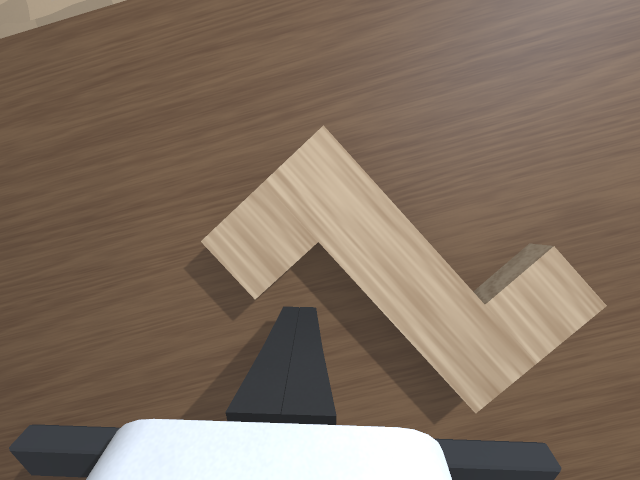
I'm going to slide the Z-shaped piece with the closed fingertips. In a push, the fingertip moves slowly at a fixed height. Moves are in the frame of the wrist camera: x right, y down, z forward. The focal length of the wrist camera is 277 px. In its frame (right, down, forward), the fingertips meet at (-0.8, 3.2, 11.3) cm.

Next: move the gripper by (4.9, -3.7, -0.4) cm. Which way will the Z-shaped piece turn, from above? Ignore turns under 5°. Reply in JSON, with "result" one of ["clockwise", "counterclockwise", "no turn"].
{"result": "clockwise"}

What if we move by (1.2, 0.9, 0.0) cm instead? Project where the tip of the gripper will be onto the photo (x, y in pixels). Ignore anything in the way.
(330, 342)

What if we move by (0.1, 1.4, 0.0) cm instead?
(303, 353)
